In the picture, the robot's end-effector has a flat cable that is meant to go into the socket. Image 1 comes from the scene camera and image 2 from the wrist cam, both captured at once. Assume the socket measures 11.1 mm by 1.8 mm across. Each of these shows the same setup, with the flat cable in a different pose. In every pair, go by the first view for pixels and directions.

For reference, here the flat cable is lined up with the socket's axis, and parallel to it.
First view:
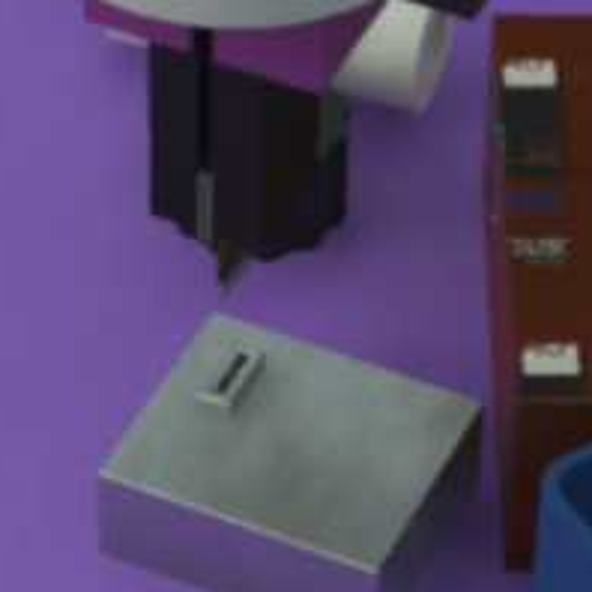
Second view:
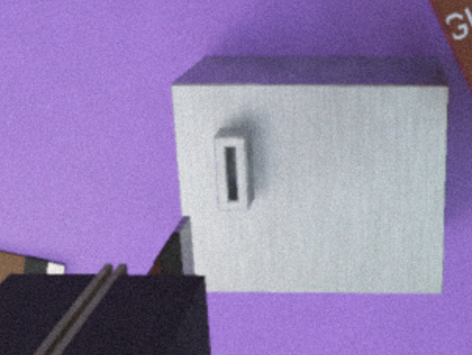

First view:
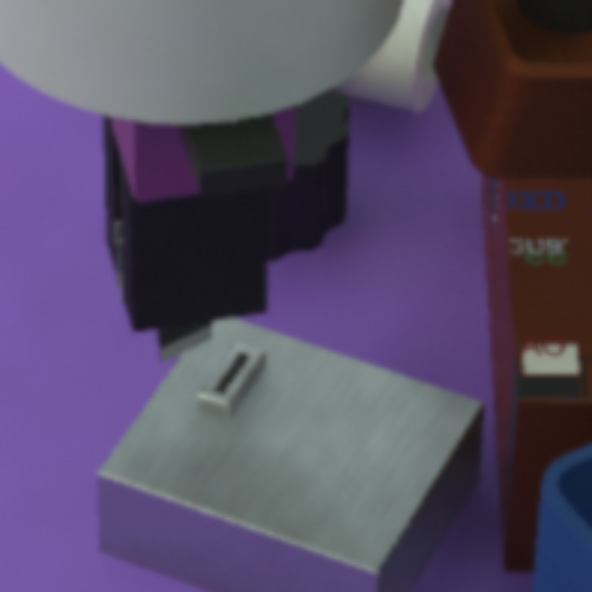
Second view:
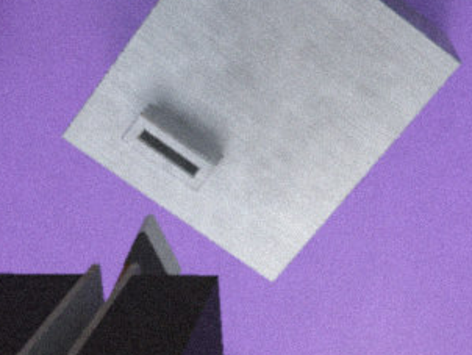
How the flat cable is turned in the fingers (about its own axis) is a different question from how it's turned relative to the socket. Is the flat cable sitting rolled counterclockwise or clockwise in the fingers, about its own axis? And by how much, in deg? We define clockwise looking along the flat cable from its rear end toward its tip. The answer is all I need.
Counterclockwise, 17.6 deg
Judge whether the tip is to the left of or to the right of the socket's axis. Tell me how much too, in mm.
Left, 8.3 mm
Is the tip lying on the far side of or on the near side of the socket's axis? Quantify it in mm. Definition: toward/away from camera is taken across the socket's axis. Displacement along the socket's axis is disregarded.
Near side, 4.9 mm
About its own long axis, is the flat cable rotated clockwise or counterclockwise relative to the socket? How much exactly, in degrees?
Clockwise, 33.8 deg
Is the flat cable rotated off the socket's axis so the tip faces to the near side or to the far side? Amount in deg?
Far side, 9.4 deg

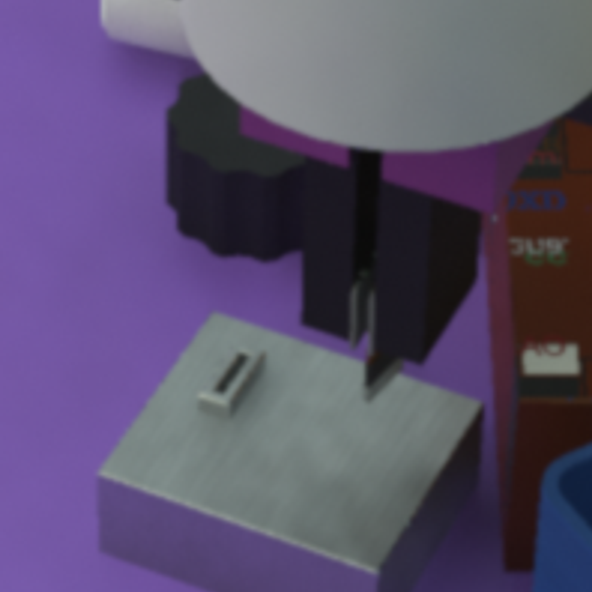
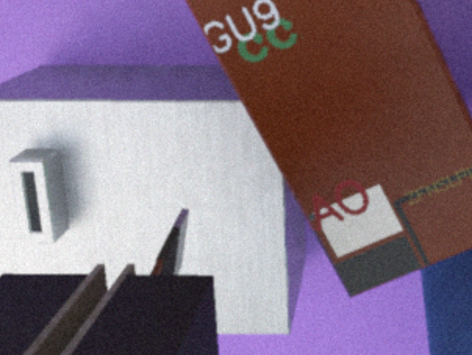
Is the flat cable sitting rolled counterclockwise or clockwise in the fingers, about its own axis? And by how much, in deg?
Clockwise, 12.2 deg
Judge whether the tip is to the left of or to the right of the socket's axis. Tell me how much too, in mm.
Right, 26.5 mm
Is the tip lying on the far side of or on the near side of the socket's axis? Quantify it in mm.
Near side, 11.6 mm
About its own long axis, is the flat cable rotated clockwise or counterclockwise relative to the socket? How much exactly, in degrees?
Clockwise, 12.1 deg
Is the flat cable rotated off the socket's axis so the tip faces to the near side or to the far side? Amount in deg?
Far side, 5.5 deg
